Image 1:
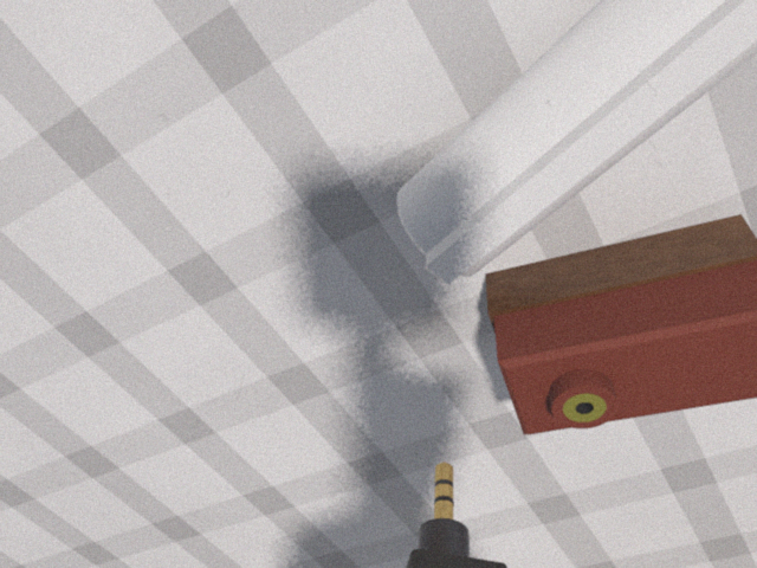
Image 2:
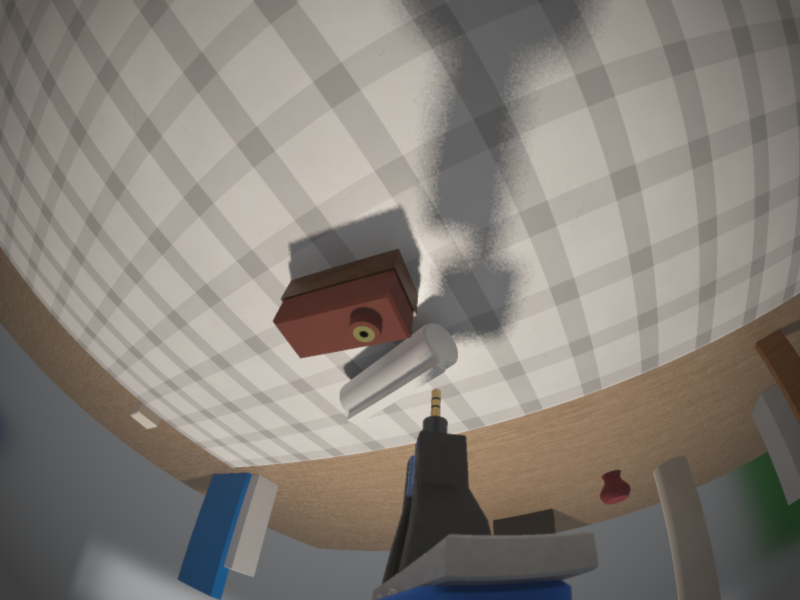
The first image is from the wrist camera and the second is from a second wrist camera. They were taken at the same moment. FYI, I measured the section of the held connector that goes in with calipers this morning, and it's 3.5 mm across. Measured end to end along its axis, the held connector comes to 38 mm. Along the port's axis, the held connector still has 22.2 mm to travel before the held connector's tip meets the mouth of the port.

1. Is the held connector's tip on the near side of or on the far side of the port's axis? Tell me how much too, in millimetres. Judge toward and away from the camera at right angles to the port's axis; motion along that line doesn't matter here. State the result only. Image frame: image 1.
11.3 mm to the near side

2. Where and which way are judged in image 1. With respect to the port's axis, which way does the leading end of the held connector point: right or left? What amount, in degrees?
0°

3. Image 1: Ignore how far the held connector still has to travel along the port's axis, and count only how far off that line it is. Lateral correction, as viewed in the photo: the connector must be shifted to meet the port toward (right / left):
Right

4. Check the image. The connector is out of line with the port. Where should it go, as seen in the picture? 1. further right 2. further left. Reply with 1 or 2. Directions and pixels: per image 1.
1

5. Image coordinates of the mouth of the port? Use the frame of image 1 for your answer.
[584, 408]

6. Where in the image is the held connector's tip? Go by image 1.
[444, 466]

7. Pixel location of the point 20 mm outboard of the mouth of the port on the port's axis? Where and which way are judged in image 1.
[600, 485]

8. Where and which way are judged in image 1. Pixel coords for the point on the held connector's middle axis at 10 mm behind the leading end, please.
[444, 512]

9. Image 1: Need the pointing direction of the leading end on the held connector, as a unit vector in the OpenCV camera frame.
[0.08, -0.61, 0.79]

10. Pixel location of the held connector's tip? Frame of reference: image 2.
[436, 390]

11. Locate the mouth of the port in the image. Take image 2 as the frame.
[363, 334]

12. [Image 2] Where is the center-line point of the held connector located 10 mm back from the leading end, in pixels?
[435, 412]

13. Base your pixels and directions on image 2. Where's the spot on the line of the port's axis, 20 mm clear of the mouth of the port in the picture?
[355, 371]

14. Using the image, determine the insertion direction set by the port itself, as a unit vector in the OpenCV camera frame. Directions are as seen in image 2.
[0.09, -0.62, 0.78]

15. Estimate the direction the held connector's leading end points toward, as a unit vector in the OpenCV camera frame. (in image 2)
[0.09, -0.62, 0.78]

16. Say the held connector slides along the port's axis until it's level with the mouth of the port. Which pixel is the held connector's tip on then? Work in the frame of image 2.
[437, 348]

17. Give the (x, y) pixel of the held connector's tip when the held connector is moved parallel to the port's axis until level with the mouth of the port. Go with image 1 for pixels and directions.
[445, 381]
